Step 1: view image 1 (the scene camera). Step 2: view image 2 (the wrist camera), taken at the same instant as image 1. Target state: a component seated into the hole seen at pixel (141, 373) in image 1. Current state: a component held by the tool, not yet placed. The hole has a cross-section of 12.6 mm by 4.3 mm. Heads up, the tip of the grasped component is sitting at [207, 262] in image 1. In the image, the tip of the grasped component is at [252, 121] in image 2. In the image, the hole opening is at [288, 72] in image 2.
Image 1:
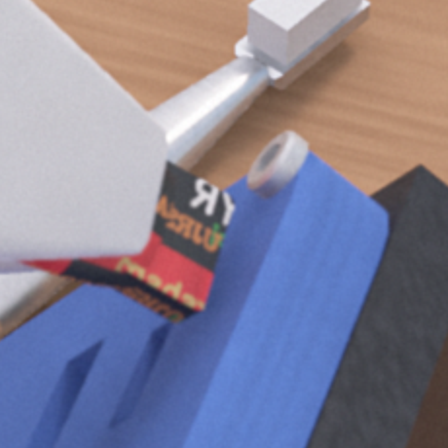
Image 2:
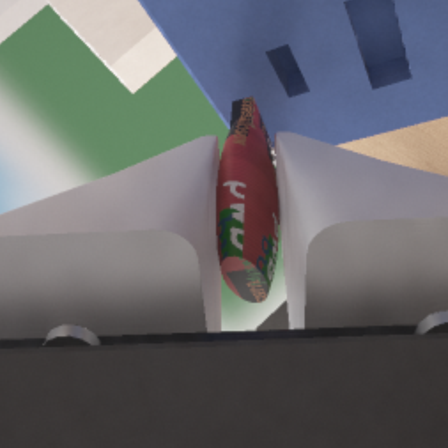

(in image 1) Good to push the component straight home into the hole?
Not yet. Swing the component's back end 7.6° toward the top of the picture and 4.6° to the far side, pivoting on its tip. Turn it 4.7° counterclockwise, as seen from its back end. Shift the component 11.9 mm toward the bottom of the picture and 3.6 mm to the far side. Then guide it straight in.

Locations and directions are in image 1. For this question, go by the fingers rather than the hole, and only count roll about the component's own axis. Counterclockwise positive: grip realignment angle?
-16.6°

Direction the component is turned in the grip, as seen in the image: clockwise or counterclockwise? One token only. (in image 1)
counterclockwise

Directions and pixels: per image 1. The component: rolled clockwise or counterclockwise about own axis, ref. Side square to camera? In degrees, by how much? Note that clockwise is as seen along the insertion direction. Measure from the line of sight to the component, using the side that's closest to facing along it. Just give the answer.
32.1° counterclockwise
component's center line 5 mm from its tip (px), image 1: [163, 237]
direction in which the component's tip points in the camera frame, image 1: [0.83, 0.48, 0.30]
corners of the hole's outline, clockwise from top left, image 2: [264, 51], [288, 44], [310, 91], [289, 97]
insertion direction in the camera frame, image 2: [0.02, -0.80, 0.60]
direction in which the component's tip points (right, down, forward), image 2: [0.06, -0.70, 0.71]
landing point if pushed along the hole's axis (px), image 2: [252, 111]
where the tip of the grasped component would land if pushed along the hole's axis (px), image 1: [228, 278]
